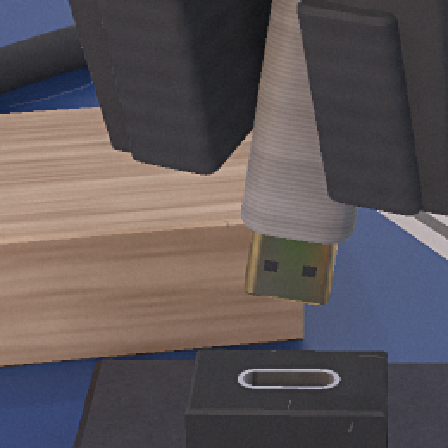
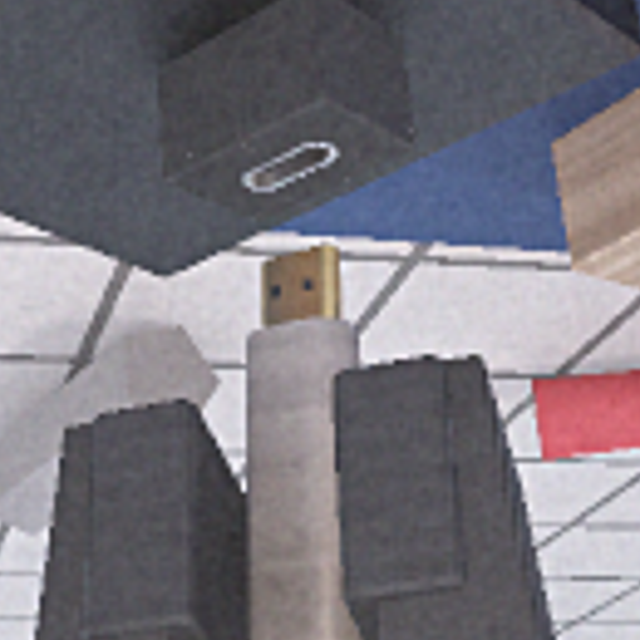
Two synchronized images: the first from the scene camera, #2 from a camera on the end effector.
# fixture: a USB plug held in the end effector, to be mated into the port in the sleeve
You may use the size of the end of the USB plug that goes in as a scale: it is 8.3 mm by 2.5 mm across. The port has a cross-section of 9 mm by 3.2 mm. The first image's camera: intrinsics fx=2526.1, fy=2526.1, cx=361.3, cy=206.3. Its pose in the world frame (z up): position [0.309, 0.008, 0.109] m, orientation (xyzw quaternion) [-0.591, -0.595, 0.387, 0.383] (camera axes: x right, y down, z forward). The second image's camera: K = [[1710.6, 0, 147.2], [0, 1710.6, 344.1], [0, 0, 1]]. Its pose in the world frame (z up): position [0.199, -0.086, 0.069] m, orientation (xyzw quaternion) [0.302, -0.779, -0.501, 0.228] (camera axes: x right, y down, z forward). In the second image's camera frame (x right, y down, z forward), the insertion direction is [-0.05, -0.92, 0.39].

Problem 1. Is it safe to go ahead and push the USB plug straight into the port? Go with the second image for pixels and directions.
No. Tilt the USB plug's tail end 4° right and 9° towards the camera, pivoting on its tip. Then push it straight in.
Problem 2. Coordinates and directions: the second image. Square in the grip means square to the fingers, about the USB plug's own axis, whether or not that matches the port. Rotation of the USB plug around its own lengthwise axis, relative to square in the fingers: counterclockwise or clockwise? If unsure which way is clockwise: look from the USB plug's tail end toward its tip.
counterclockwise
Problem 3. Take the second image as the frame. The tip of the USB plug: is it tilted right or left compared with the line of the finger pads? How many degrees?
right, 6°
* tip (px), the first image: [285, 296]
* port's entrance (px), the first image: [288, 379]
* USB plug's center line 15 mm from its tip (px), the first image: [308, 148]
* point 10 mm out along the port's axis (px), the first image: [287, 286]
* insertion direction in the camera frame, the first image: [0.00, 0.91, 0.41]
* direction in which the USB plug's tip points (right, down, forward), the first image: [-0.15, 0.93, 0.33]
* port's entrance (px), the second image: [289, 166]
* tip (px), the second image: [300, 254]
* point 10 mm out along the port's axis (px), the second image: [299, 266]
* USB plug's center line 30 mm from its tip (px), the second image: [306, 595]
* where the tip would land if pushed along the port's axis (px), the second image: [291, 166]
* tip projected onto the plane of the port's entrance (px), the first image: [286, 378]
